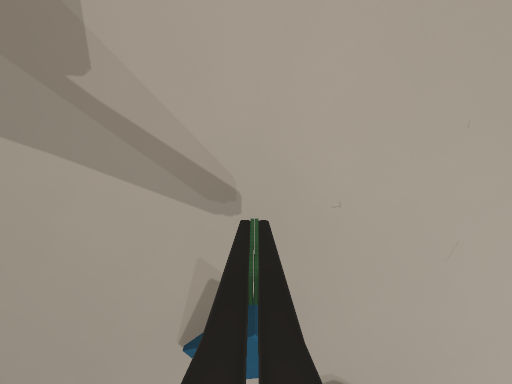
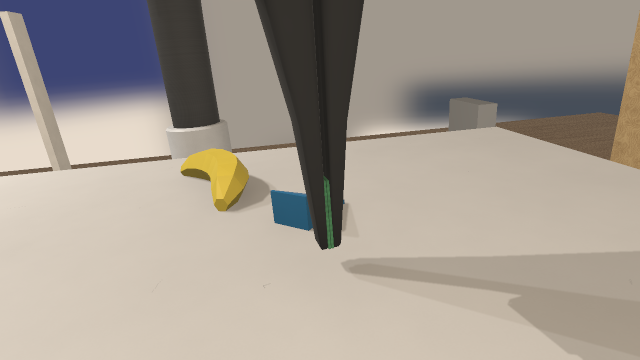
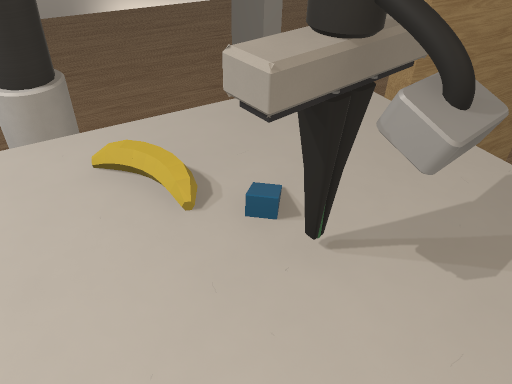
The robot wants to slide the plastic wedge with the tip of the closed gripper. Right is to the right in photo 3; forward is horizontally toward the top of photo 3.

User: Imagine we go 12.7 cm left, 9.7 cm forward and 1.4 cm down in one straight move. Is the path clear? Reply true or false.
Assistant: false
